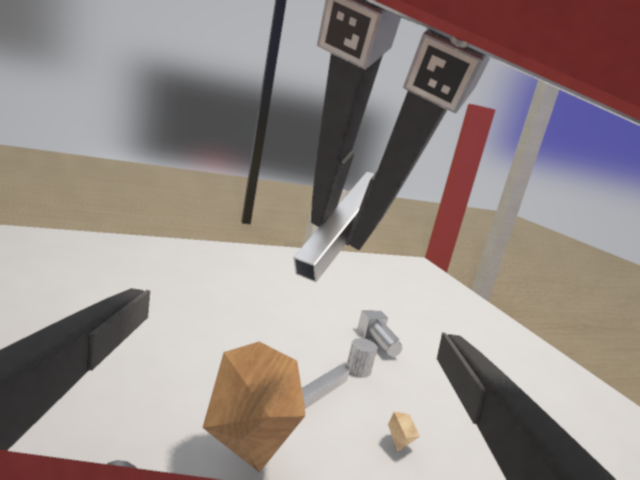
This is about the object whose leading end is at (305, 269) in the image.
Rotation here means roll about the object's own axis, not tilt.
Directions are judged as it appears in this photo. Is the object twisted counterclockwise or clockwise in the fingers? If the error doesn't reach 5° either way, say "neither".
Counterclockwise
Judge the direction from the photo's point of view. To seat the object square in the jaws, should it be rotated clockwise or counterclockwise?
Clockwise
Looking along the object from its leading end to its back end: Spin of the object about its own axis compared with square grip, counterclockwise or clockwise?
Counterclockwise
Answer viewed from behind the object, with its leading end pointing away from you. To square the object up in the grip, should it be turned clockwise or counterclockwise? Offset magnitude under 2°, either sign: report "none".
Counterclockwise
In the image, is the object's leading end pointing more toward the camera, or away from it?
Toward
